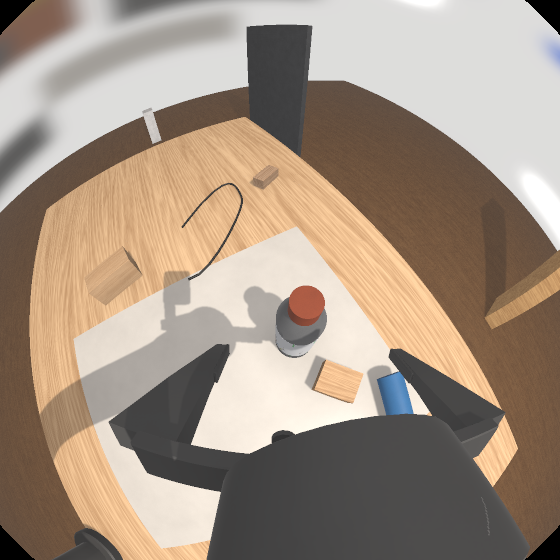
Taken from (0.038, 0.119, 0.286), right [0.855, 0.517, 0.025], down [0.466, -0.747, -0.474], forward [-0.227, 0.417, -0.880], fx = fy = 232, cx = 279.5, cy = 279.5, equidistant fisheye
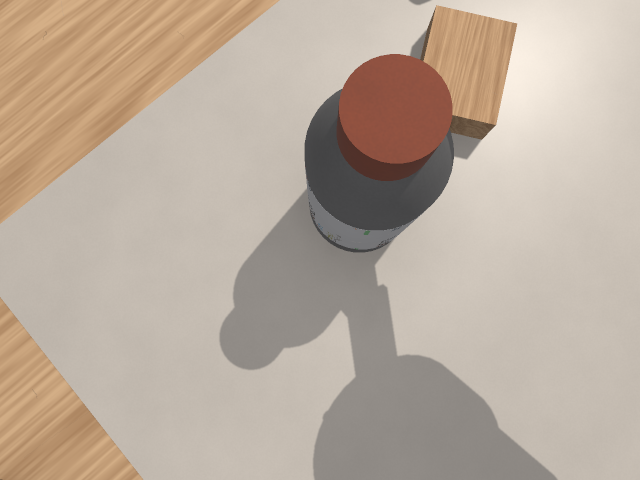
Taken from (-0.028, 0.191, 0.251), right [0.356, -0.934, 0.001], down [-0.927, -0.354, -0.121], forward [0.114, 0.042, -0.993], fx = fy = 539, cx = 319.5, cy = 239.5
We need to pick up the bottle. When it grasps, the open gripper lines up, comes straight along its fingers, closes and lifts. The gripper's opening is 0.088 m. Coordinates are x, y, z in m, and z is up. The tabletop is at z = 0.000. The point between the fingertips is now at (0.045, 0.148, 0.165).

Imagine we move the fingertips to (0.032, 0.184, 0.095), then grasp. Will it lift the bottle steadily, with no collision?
No
